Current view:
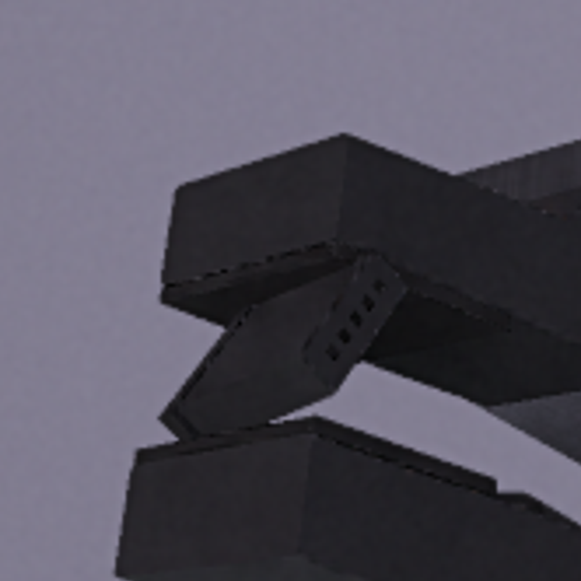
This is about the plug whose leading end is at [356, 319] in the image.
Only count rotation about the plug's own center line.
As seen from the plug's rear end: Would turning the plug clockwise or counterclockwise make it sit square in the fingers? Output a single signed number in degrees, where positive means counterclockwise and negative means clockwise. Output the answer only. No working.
-30.9
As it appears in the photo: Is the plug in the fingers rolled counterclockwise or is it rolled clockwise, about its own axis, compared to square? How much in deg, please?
Clockwise, 30.9°
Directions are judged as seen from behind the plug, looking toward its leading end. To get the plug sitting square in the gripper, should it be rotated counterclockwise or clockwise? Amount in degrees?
Clockwise, 30.9°
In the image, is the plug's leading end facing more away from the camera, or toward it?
Toward
